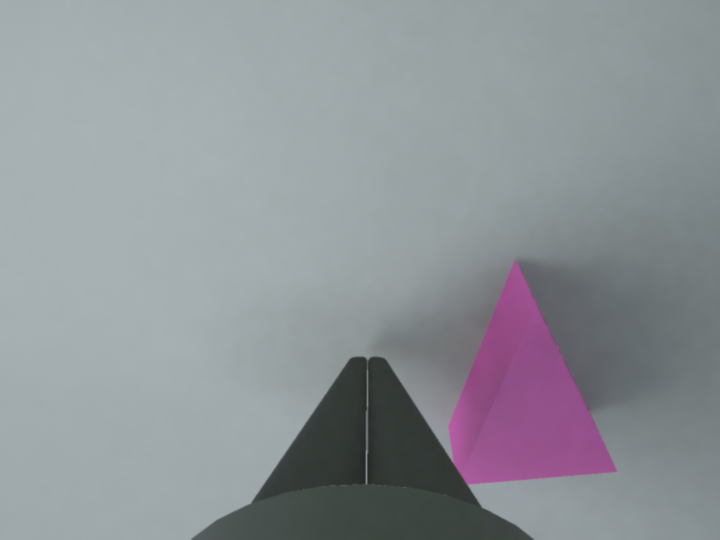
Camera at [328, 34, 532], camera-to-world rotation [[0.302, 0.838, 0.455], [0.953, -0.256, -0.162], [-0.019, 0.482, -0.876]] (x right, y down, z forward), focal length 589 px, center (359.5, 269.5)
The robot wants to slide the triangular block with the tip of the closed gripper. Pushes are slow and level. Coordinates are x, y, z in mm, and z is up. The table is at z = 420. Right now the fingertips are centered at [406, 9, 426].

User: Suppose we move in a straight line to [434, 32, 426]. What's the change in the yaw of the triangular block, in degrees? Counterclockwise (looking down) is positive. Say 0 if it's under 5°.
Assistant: 39

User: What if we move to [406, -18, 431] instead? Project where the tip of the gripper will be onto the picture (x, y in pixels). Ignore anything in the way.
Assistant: [249, 403]

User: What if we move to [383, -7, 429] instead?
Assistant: [259, 307]

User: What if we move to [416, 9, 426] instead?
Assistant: [379, 393]
